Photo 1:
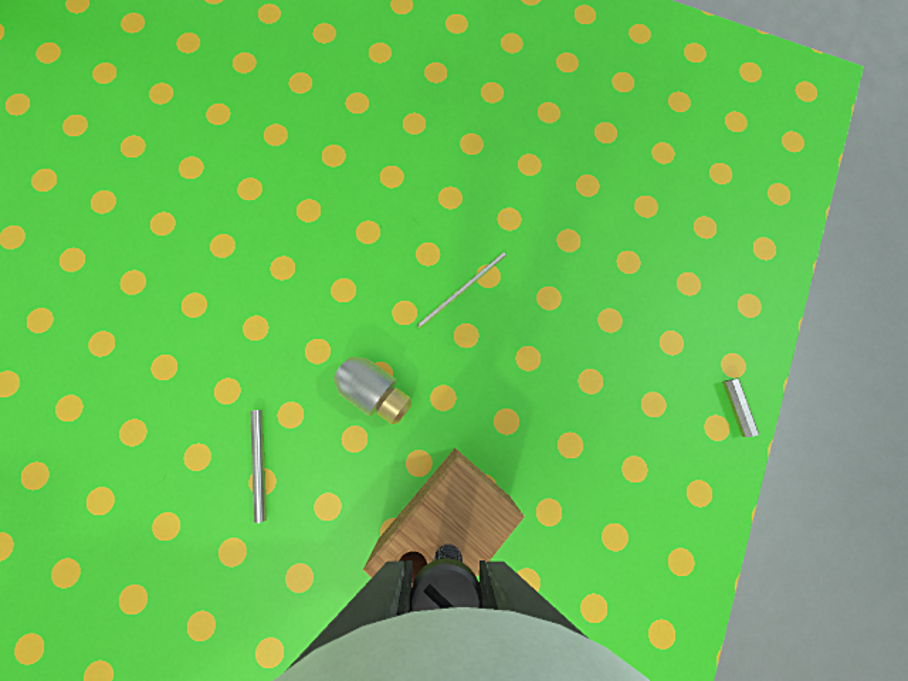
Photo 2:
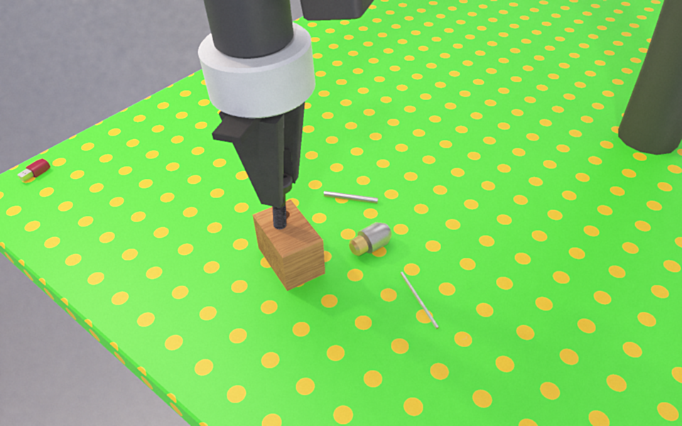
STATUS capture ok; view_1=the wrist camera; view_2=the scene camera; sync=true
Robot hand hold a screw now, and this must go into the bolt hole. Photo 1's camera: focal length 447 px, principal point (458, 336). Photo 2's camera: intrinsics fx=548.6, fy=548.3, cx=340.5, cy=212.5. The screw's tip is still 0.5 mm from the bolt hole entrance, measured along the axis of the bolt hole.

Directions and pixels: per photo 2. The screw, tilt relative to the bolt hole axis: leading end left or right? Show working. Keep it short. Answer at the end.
Leading end at (279, 225)
10 mm back along its center line: (279, 216)
If it were straight, that would be at (278, 216)
The difference has a component of 0.8 px right
At about 1.18 px/mm, that's 0.8 / 1.18 = 0.7 mm
Its rear end leans asin(0.7 / 10) = 4° that way, so its leading end points left
So: left

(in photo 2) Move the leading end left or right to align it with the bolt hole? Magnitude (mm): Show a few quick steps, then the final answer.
Leading end at (279, 225), bolt hole at (282, 213)
Gap along the axis ≈ 0.5 mm
Pushed straight in, it lands at (279, 225)
Its miss has a component of 4.1 px left
Scale that way ≈ 1.15 px/mm
Offset = 4.1 / 1.15 = 3.6 mm
So: 3.6 mm right

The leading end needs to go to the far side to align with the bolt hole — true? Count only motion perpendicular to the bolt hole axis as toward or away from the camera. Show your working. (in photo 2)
Photo 2: leading end at (279, 225), bolt hole at (282, 213)
Photo 1: leading end at (448, 558), bolt hole at (412, 568)
Let g be the gap along the axis, d the offset away from photo 2's camera, and s the offset to the right in photo 2
s ≈ -3.6 mm
In photo 2 it looks -9.9 mm out along the axis: 0.73 g + 0.68 d = -9.9
In photo 1 it looks 14.0 mm across the axis (right is positive): -0.78 d - 0.63 s = 14.0
Solving: g = 0.4 mm, d = -15.0 mm
So: yes
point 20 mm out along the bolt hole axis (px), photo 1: (408, 588)
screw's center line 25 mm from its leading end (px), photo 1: (447, 577)
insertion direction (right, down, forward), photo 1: [-0.03, 0.16, 0.99]
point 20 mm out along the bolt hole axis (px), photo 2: (280, 196)
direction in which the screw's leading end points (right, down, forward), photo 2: [-0.05, 0.73, 0.68]
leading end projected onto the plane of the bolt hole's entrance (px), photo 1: (448, 558)

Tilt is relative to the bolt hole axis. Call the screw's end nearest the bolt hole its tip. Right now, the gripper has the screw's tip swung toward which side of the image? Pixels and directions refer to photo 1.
Right

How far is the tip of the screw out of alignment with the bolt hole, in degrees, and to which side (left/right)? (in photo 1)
2 degrees, right
